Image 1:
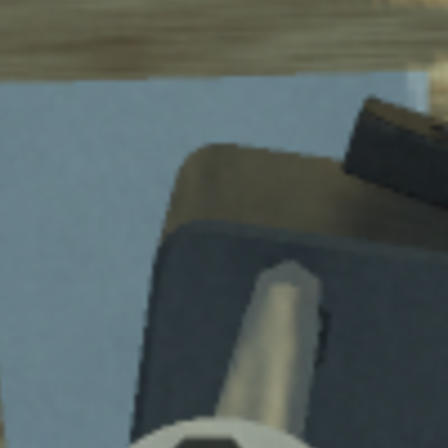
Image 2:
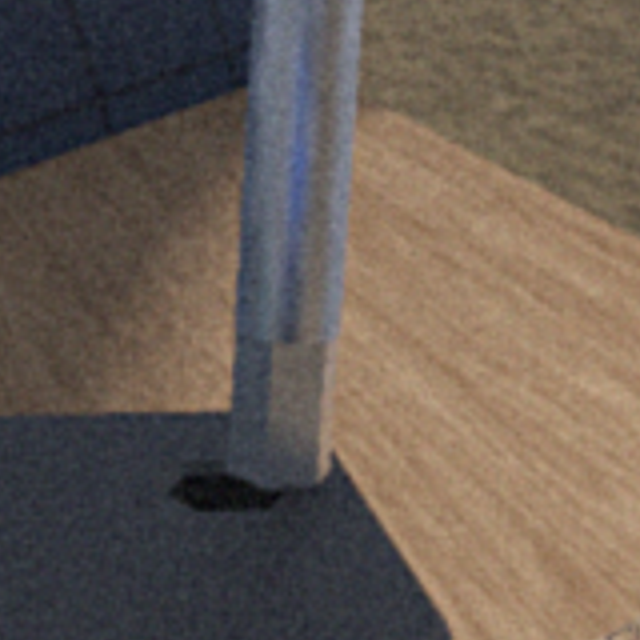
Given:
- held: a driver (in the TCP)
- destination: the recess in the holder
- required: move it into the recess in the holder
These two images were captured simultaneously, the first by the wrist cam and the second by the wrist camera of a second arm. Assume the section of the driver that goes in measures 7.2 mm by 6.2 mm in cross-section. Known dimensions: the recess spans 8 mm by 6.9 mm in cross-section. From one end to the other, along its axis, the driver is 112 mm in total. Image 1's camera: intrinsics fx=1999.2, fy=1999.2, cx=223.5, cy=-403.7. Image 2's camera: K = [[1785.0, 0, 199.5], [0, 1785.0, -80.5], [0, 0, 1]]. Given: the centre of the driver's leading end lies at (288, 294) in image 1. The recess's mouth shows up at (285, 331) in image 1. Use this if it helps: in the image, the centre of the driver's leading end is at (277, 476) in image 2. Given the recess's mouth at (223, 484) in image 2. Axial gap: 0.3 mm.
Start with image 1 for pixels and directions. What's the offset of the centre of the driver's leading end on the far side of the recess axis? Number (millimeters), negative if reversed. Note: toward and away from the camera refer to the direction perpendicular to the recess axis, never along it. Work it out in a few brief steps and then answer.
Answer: Image 1: tip at (288, 294), recess at (285, 331)
Image 2: tip at (277, 476), recess at (223, 484)
Let g be the gap along the axis, d the offset away from image 1's camera, and s the offset to the right in image 1
s ≈ 0.2 mm
In image 1 it looks -3.5 mm out along the axis: 0.3 g + 0.95 d = -3.5
In image 2 it looks 0.7 mm out along the axis: 0.92 g - 0.13 d - 0.37 s = 0.7
Solving: g = 0.3 mm, d = -3.8 mm
=> -3.8

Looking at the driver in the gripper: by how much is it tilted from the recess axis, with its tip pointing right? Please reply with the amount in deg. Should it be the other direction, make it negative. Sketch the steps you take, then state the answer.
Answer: Tip at (288, 294)
30 mm back along its center line: (267, 389)
If it were straight, that would be at (286, 400)
The difference has a component of 19.6 px left
At about 11.81 px/mm, that's 19.6 / 11.81 = 1.7 mm
Its tail end leans asin(1.7 / 30) = 3° that way, so its tip points right
=> 3

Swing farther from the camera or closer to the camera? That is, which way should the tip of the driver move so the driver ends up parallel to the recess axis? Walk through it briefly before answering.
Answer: Tip at (288, 294)
30 mm back along its center line: (267, 389)
If it were straight, that would be at (286, 400)
The difference has a component of 10.6 px closer to the camera
At about 12.01 px/mm, that's 10.6 / 12.01 = 0.9 mm
Its tail end leans asin(0.9 / 30) = 2° that way, so its tip points farther from the camera
=> closer

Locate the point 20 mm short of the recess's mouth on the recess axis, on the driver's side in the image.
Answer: (283, 402)

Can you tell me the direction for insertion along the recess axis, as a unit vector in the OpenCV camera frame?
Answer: [0.04, 0.05, 1.00]

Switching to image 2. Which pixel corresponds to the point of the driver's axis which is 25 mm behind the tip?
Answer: (301, 105)

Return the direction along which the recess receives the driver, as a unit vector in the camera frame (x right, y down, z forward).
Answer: [-0.05, 0.99, 0.10]

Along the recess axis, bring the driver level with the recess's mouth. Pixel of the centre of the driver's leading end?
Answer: (277, 481)

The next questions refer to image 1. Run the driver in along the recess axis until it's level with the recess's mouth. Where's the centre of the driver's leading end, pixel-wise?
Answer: (288, 293)

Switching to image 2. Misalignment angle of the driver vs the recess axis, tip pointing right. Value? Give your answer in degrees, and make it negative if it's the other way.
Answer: -1

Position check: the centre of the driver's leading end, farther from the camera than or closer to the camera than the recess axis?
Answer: farther
